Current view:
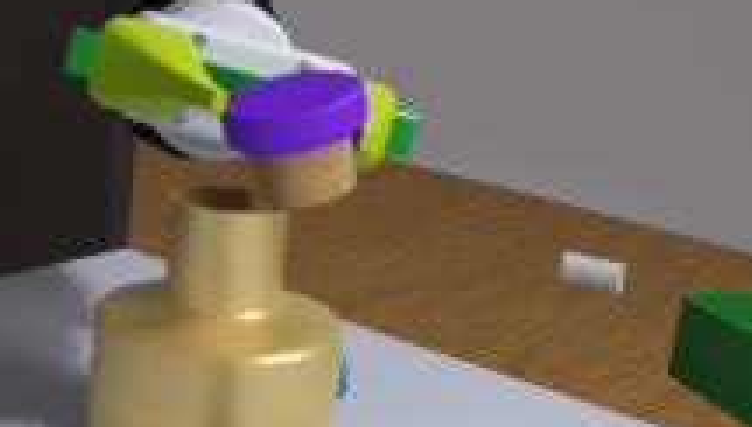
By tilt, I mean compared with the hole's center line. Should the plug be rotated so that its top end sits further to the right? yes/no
yes
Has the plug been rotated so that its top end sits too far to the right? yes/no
no
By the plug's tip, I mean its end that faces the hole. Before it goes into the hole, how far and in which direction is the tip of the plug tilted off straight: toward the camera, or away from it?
9.8° away from the camera
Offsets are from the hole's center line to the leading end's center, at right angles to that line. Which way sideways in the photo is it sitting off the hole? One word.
right
